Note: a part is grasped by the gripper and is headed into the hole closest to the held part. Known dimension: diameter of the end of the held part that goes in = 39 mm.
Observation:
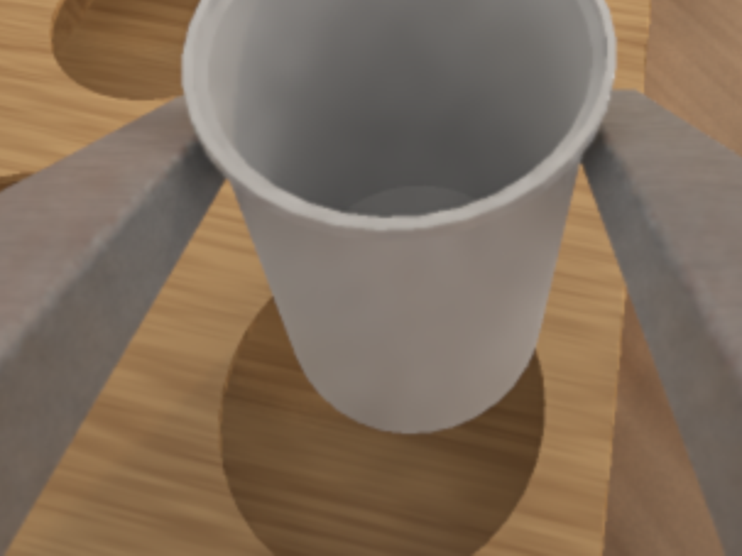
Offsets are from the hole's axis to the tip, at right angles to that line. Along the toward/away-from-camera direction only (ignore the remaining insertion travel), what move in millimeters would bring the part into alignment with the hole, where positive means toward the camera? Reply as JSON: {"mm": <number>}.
{"mm": 10.2}
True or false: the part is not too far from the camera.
False
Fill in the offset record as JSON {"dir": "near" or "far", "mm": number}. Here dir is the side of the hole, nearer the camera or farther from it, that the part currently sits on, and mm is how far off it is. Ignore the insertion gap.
{"dir": "far", "mm": 10.2}
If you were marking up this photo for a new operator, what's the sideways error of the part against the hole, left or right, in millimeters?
Right, 6.2 mm
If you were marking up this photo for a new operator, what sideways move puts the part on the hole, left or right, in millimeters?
Left, 6.2 mm
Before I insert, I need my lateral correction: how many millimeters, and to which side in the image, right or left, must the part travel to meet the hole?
6.2 mm, left
